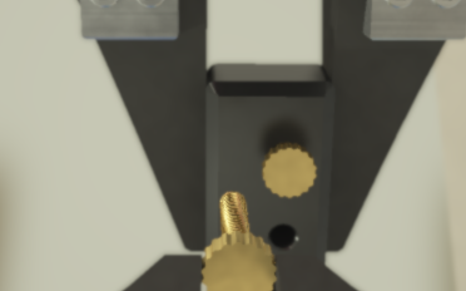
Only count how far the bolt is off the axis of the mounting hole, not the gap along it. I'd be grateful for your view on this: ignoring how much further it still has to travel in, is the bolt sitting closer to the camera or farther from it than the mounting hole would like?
closer
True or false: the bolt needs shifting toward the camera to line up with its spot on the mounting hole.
False
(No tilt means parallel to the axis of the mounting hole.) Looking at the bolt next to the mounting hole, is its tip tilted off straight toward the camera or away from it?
Its tip is tilted off toward the camera.
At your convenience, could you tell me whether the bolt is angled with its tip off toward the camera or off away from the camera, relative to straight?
Toward
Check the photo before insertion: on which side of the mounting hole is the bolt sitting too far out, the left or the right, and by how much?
The left, 7.9 mm
